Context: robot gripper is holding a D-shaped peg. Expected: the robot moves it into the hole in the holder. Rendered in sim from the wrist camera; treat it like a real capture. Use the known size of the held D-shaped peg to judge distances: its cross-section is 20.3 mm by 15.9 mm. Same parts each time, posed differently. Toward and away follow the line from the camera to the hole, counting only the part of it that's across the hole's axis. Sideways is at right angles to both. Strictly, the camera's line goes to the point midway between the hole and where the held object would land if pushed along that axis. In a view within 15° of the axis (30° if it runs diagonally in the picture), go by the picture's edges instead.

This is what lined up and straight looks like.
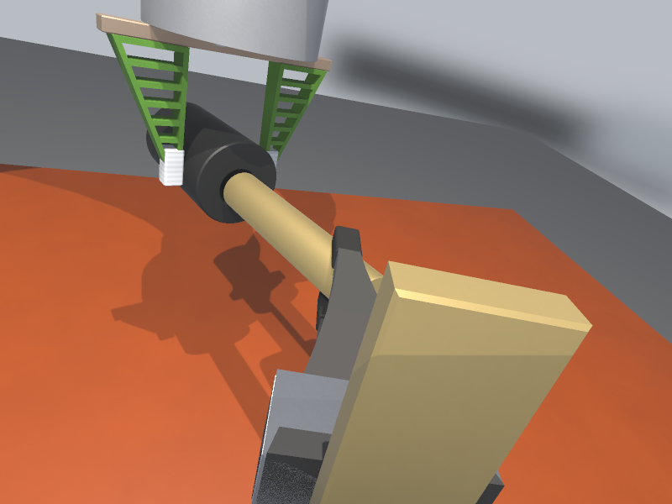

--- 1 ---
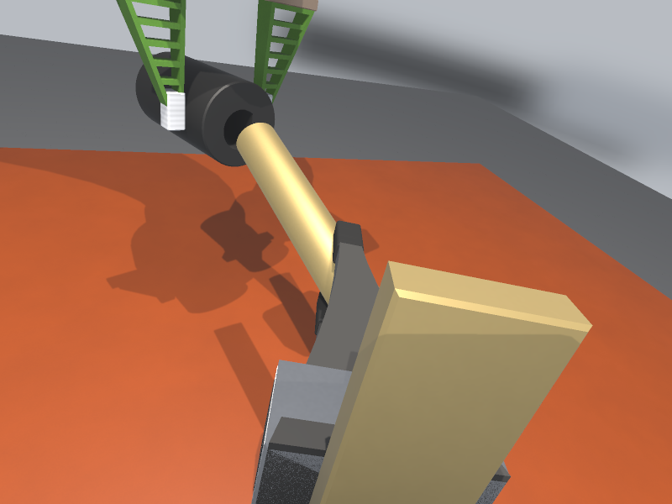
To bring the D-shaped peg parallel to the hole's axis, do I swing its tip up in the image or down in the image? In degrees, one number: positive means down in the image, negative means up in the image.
+22
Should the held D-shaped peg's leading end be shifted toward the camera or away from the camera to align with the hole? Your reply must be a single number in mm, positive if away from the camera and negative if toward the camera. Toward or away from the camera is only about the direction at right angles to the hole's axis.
+9.4
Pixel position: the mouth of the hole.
(241, 130)

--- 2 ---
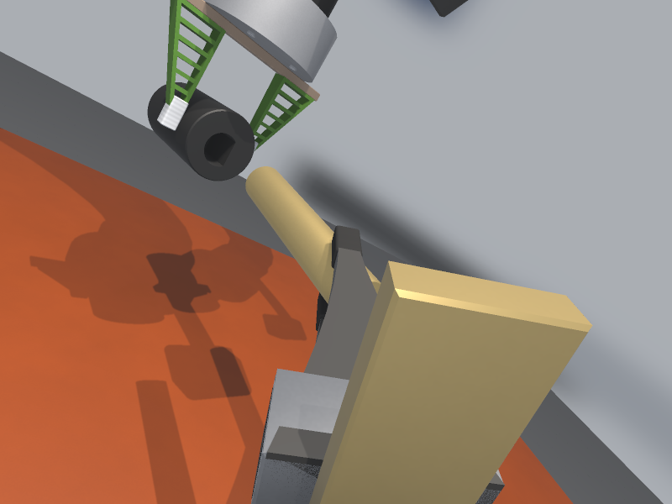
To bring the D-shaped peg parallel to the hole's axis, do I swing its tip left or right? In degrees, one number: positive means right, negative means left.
-8
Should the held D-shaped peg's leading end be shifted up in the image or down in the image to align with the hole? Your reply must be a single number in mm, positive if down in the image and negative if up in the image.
+0.4
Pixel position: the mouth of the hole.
(220, 150)

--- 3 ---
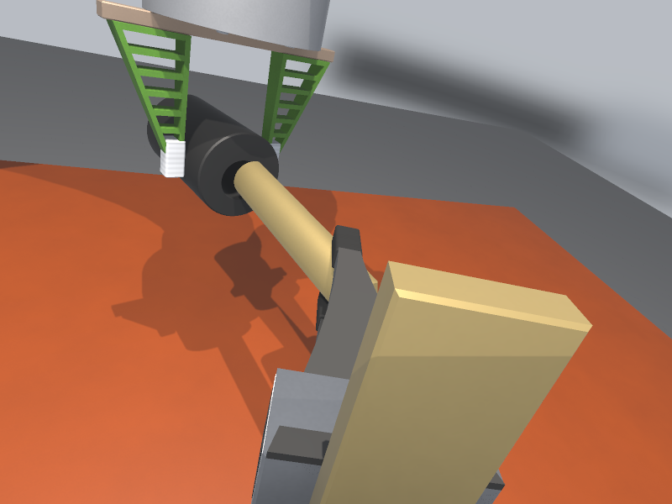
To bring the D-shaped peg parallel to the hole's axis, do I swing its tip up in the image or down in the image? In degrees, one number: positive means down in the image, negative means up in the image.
+6
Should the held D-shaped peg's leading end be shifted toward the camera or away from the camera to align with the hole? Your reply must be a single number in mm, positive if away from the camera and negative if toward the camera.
-3.4
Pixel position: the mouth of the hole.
(241, 180)

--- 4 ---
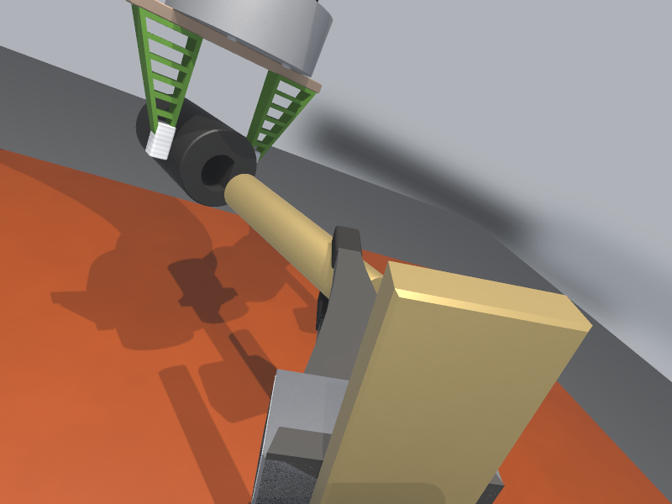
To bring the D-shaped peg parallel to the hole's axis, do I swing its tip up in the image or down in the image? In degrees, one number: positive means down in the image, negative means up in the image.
0
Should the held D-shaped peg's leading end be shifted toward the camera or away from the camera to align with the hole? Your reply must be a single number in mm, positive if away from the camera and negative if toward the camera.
-0.4
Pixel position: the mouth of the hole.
(219, 173)

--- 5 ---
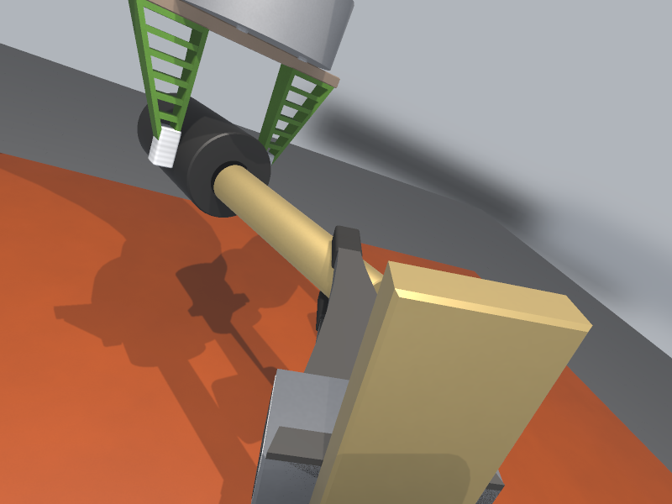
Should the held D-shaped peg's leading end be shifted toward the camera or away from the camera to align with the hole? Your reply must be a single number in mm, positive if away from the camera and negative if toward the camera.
-0.4
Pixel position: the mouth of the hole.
(231, 181)
